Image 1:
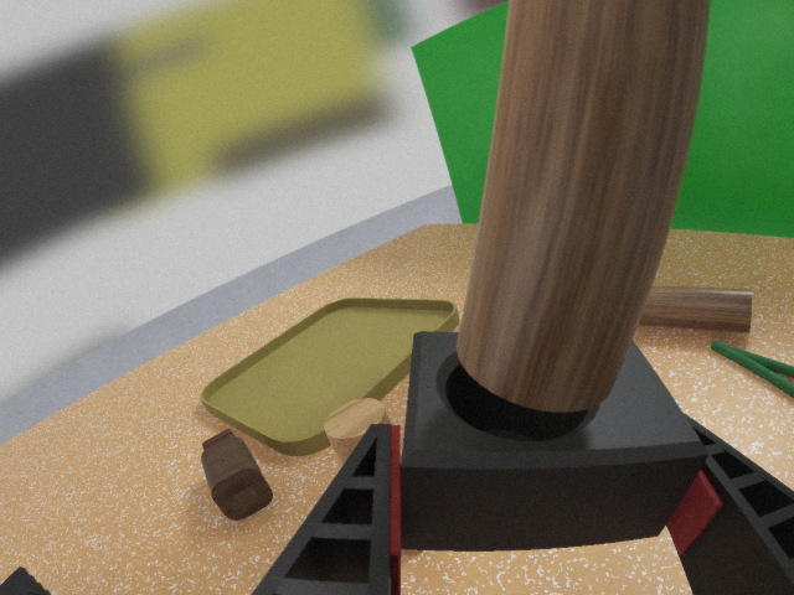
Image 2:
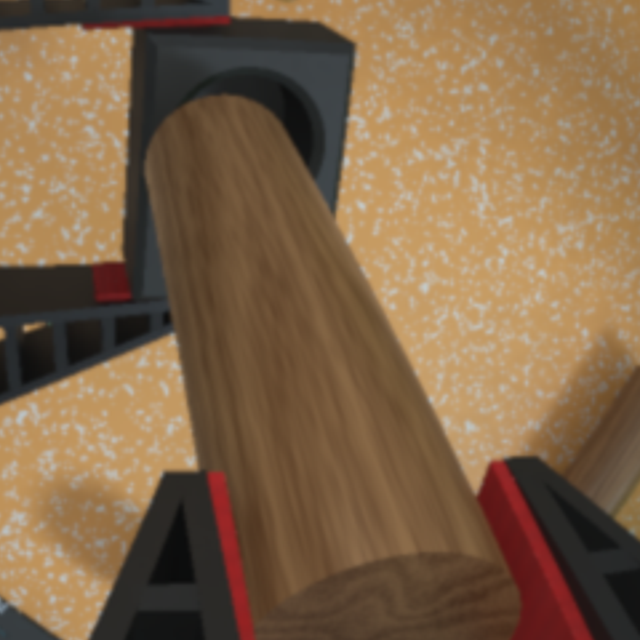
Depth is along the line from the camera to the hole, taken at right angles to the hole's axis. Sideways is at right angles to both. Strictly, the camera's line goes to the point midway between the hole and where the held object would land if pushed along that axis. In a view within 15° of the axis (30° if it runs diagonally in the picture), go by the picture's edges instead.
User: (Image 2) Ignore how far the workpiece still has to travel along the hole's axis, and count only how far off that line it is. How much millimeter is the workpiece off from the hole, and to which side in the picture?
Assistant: 7.6 mm to the left
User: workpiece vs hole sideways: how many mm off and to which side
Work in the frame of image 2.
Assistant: 7.6 mm, left
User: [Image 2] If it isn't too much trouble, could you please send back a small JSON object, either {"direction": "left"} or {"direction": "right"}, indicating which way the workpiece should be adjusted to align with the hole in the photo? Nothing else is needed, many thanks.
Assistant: {"direction": "right"}
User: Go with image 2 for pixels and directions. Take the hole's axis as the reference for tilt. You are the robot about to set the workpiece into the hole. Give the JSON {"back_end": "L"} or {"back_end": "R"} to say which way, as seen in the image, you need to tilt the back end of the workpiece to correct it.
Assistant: {"back_end": "R"}
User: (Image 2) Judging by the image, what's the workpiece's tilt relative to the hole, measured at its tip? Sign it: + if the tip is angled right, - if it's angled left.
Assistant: 2°
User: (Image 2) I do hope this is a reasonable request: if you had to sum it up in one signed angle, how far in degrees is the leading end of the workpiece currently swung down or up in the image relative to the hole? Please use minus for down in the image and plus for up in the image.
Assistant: +5°
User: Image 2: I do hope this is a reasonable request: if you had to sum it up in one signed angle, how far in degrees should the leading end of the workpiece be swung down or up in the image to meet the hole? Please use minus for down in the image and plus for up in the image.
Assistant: -5°
